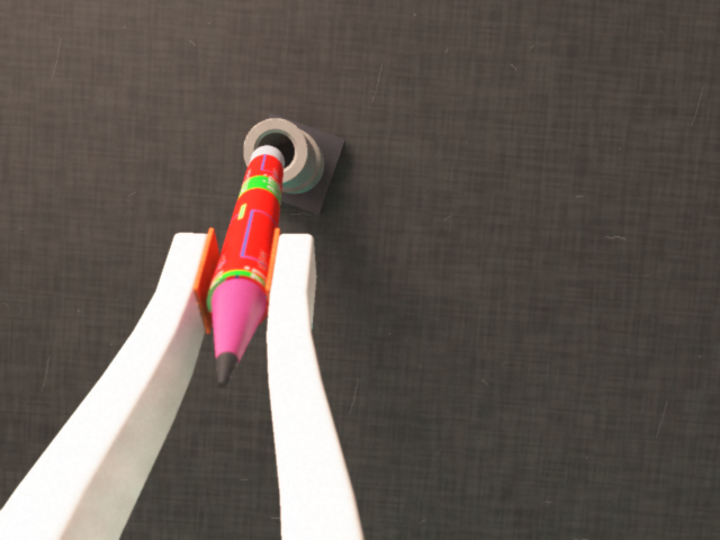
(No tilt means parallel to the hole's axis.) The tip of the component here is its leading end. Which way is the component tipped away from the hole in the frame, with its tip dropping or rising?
rising
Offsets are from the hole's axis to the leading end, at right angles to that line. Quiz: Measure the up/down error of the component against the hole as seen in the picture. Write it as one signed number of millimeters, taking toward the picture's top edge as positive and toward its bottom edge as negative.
-6.1 mm
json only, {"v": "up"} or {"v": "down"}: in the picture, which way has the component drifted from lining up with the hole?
{"v": "down"}
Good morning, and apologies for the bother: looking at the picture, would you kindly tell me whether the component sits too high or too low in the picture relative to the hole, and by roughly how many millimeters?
Too low, by 6.1 mm
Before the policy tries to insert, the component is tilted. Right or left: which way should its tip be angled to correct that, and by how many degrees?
Right, 6 degrees
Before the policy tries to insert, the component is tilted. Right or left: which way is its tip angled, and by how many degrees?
Left, 6 degrees
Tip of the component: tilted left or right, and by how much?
Left by 6°
